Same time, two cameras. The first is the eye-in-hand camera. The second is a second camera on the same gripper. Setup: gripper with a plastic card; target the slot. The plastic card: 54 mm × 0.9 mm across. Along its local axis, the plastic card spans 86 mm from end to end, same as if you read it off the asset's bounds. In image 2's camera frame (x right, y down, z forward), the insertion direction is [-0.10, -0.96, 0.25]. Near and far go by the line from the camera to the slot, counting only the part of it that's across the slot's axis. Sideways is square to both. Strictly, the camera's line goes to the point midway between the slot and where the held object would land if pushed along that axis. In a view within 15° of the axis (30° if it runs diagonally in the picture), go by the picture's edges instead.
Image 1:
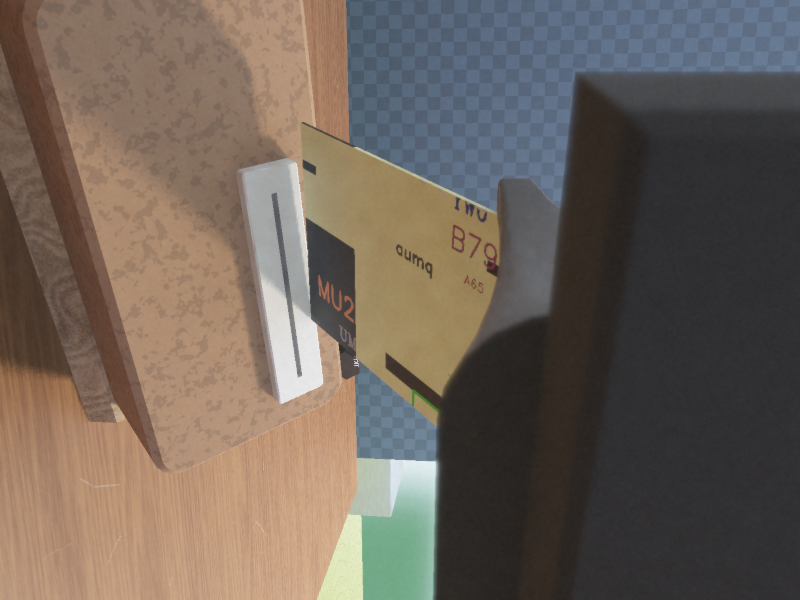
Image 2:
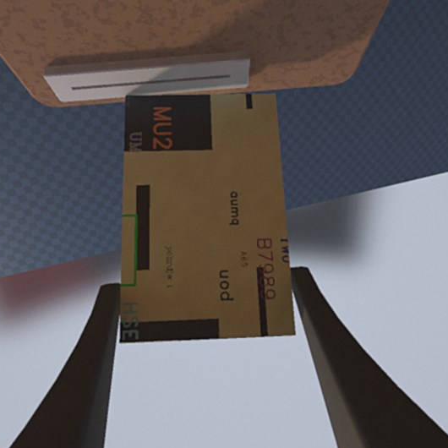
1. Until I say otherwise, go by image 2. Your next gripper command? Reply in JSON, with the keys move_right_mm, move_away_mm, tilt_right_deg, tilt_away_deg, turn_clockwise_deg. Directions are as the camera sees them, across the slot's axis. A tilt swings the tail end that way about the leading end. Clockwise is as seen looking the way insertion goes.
{"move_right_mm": -17.1, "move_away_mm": -5.7, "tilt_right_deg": 3, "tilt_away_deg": 0, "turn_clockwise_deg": -2}
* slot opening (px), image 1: [288, 292]
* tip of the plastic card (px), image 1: [307, 228]
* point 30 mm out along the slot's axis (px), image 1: [351, 339]
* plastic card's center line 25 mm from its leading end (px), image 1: [363, 266]
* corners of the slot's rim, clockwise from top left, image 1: [271, 197], [277, 195], [301, 373], [297, 375]
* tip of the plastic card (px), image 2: [201, 94]
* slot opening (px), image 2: [151, 82]
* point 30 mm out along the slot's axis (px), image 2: [155, 161]
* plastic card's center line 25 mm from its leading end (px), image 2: [203, 158]
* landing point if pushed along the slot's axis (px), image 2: [200, 91]
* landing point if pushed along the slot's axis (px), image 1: [304, 226]
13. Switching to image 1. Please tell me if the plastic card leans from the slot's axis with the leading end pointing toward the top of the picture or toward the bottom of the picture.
up
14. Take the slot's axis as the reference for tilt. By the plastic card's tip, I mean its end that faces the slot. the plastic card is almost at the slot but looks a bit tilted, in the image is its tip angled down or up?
its tip is angled up.
